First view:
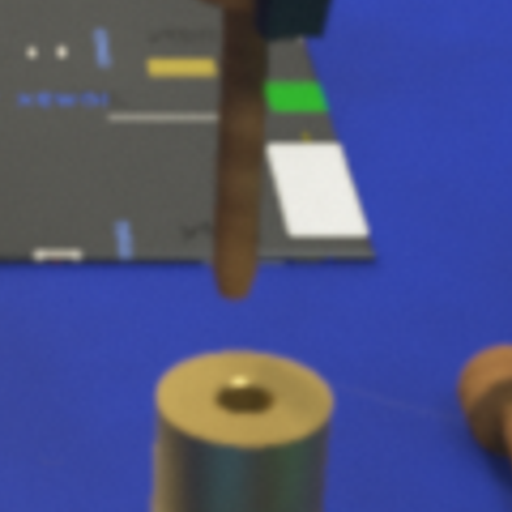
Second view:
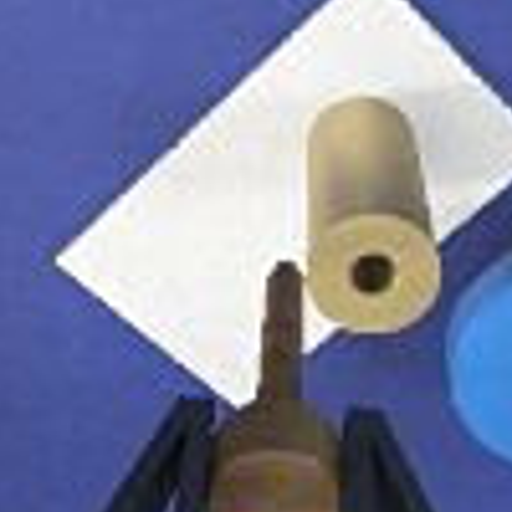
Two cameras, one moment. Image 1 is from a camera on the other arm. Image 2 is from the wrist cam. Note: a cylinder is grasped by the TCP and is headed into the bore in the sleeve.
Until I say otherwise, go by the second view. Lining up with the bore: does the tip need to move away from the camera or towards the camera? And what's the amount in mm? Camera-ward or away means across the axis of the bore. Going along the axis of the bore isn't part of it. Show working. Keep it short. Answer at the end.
The second view: tip at [285, 271], bore at [373, 275]
The first view: tip at [233, 292], bore at [244, 397]
Let g be the gap along the axis, d the offset away from the second view's camera, and s the offset to the right in the second view
s ≈ -13.2 mm
In the second view it looks -1.7 mm out along the axis: 0.5 g + 0.86 d + 0.06 s = -1.7
In the first view it looks 12.9 mm out along the axis: 0.85 g - 0.25 d - 0.46 s = 12.9
Solving: g = 6.6 mm, d = -4.9 mm
Answer: 4.9 mm away
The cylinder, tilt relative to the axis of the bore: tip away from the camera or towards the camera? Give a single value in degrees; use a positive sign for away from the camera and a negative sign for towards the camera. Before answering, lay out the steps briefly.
Tip at [285, 271]
50 mm back along its center line: [274, 501]
If it were straight, that would be at [274, 499]
The difference has a component of 2.8 px away from the camera
At about 7.3 px/mm, that's 2.8 / 7.3 = 0.4 mm
Its back end leans asin(0.4 / 50) = 0° that way
Answer: 0
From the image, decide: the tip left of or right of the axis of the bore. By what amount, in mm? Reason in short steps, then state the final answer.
Tip at [285, 271], bore at [373, 275]
Gap along the axis ≈ 6.5 mm
Pushed straight in, it lands at [286, 250]
Its miss has a component of 85.8 px left
Scale that way ≈ 6.48 px/mm
Offset = 85.8 / 6.48 = 13.2 mm
Answer: 13.2 mm left
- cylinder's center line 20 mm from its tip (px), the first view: [240, 148]
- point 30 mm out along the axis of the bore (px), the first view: [257, 174]
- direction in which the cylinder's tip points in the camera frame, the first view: [-0.05, 0.91, 0.40]
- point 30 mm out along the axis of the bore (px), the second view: [383, 389]
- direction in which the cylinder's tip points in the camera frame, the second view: [-0.03, -0.41, 0.91]
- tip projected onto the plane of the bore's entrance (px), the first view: [231, 338]
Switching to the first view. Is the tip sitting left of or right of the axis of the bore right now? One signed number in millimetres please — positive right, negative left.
-2.1
